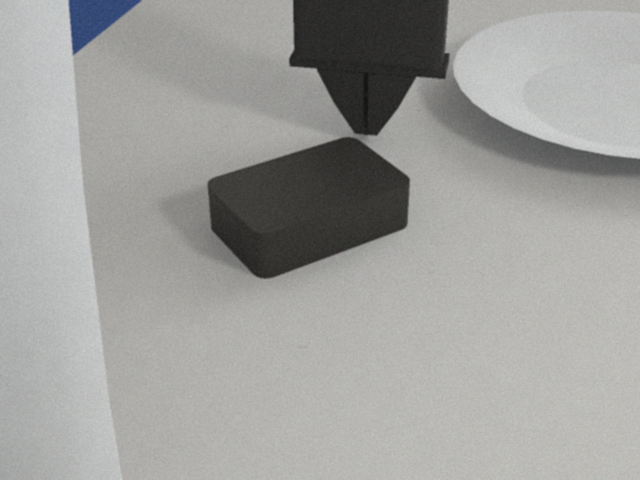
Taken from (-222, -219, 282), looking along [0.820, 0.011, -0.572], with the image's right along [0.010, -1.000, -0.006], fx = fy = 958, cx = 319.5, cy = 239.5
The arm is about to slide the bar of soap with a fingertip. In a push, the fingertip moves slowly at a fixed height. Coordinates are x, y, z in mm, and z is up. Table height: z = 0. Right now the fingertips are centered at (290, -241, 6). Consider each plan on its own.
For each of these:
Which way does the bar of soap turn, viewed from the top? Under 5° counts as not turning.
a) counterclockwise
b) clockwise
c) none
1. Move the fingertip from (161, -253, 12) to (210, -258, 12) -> a
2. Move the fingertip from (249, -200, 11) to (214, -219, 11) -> b
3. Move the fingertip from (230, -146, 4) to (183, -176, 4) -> a
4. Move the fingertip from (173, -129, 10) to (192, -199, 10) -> c
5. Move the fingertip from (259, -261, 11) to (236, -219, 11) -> a
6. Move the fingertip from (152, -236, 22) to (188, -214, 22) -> c
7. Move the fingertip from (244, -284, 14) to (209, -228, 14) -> c
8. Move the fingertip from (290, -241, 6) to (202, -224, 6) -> b
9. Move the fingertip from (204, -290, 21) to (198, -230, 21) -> c
